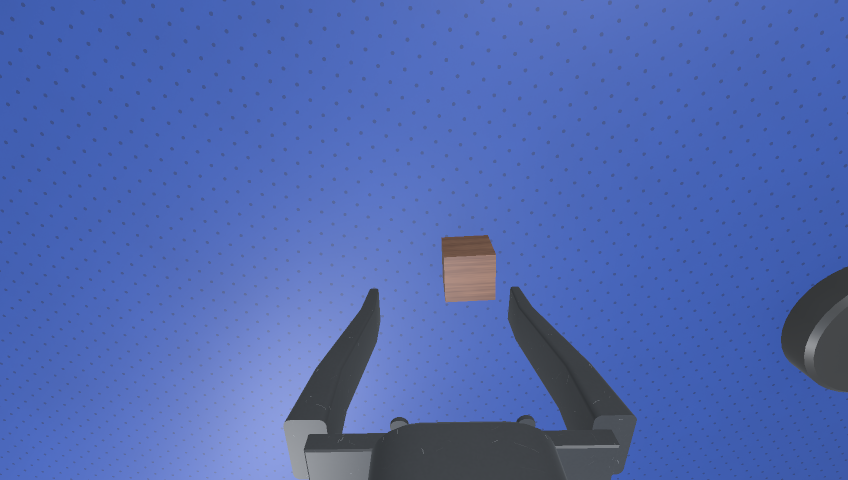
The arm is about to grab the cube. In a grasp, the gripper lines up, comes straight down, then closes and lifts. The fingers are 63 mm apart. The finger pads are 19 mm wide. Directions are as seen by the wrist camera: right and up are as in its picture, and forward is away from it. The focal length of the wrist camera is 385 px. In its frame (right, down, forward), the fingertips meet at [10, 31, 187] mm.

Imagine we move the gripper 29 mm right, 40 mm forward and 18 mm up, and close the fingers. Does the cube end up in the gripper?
Yes
